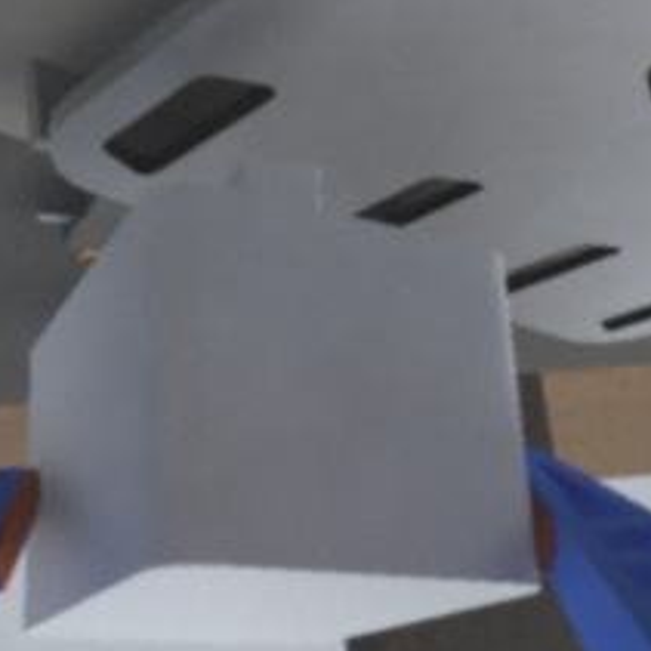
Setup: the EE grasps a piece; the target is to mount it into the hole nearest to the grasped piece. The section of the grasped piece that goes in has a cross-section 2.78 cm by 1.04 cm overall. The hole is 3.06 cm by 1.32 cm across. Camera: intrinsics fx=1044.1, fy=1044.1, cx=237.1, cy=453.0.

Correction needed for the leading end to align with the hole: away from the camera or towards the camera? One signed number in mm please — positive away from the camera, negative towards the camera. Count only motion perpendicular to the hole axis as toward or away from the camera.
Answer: 0.0
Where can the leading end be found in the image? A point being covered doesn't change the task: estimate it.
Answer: [243, 202]
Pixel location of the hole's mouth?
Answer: [180, 125]
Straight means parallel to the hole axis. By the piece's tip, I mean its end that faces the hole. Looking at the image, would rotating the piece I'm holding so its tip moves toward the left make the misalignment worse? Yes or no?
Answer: No
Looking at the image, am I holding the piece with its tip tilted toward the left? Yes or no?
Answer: No
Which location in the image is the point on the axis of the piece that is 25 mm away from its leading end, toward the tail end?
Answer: [249, 360]
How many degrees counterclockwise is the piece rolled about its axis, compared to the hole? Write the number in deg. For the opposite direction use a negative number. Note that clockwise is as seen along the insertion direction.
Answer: 18.4
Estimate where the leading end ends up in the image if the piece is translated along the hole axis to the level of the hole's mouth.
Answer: [234, 119]
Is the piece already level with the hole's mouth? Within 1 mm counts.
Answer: No
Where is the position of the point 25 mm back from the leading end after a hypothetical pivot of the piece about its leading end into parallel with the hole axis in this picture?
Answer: [262, 364]
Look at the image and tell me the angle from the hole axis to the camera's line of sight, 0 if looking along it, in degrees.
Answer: 60.0°
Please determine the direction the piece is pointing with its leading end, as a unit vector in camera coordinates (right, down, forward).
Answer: [-0.03, -0.96, 0.29]
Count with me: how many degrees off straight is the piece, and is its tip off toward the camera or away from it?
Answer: 4.7 degrees, away from the camera.
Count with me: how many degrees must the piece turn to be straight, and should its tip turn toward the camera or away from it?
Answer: 4.7 degrees, toward the camera.
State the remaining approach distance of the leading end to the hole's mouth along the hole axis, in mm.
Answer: 13.5 mm
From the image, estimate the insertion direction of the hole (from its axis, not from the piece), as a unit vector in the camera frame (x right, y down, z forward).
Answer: [-0.10, -0.97, 0.21]
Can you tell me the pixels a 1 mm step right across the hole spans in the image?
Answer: 6.7
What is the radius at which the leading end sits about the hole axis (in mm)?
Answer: 8.1 mm
